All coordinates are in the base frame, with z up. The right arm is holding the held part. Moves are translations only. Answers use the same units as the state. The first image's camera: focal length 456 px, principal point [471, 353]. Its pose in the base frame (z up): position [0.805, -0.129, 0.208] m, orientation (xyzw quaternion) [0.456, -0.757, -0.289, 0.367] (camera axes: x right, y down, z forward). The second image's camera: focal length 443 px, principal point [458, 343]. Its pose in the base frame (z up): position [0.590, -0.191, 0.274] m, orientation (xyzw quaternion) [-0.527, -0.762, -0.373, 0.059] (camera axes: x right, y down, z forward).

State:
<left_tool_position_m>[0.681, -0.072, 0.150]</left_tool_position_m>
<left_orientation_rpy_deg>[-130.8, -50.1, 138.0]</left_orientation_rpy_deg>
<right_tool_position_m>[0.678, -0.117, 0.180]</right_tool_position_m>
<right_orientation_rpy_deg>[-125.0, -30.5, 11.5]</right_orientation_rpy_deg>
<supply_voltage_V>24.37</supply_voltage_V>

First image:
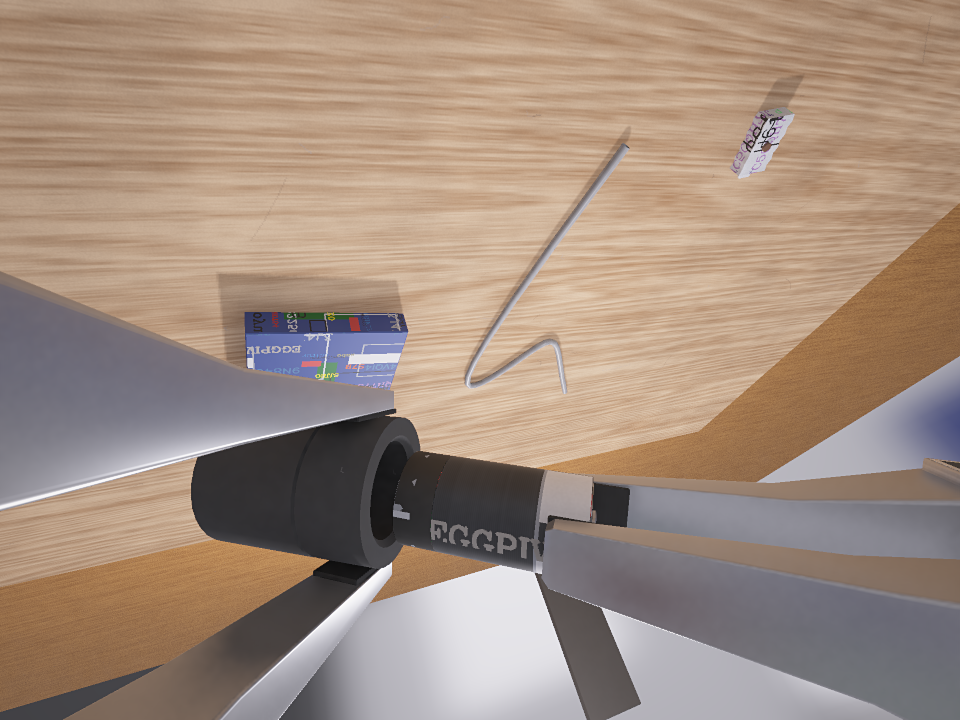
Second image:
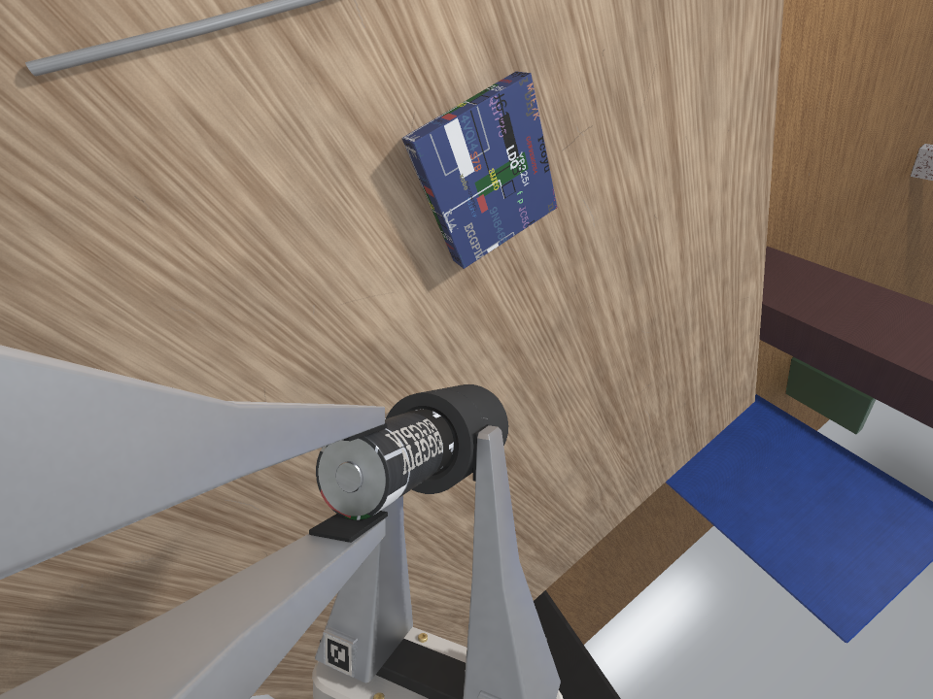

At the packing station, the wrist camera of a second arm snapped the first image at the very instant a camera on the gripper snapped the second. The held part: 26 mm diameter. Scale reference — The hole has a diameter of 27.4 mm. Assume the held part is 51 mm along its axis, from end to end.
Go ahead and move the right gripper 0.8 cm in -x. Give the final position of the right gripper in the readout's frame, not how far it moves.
[0.670, -0.117, 0.180]

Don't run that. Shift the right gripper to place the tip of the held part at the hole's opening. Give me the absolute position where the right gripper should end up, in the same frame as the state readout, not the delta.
[0.681, -0.114, 0.178]
